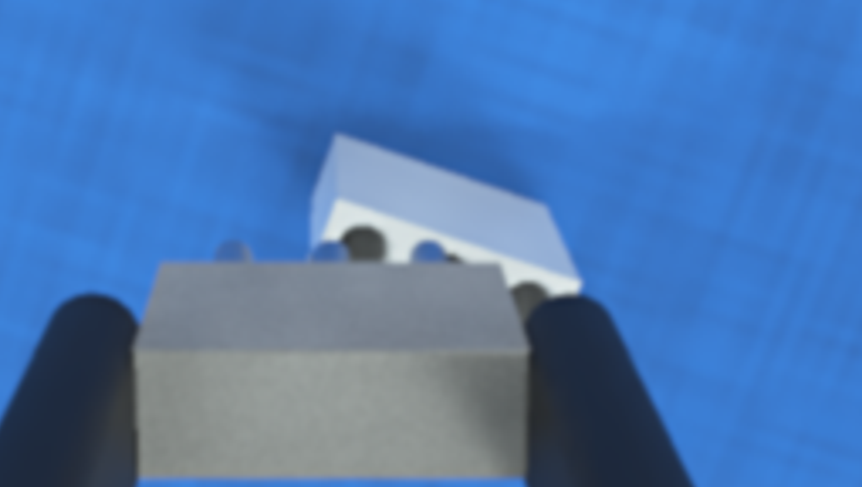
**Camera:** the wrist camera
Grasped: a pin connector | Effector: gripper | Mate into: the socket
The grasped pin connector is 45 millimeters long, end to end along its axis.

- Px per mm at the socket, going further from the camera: 7.0

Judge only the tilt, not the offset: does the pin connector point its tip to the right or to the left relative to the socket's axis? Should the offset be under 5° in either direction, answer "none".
none
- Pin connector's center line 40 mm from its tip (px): (331, 392)
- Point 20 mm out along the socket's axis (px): (457, 333)

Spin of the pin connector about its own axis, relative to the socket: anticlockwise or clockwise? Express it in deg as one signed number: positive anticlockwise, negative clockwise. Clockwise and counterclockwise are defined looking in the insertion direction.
20

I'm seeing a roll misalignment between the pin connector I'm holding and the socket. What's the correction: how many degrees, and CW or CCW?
20° CW
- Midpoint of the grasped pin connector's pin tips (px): (330, 257)
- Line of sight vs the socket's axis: 20°
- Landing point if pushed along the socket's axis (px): (330, 211)
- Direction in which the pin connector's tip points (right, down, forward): [0.00, -0.20, 0.98]
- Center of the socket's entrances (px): (445, 278)
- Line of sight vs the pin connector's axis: 19°
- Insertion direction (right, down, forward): [0.00, -0.20, 0.98]
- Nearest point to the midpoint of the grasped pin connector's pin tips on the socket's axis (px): (456, 331)

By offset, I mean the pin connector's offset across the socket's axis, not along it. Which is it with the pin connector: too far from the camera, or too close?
Too close to the camera, 11.3 mm.
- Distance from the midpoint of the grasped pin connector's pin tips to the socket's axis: 18.3 mm
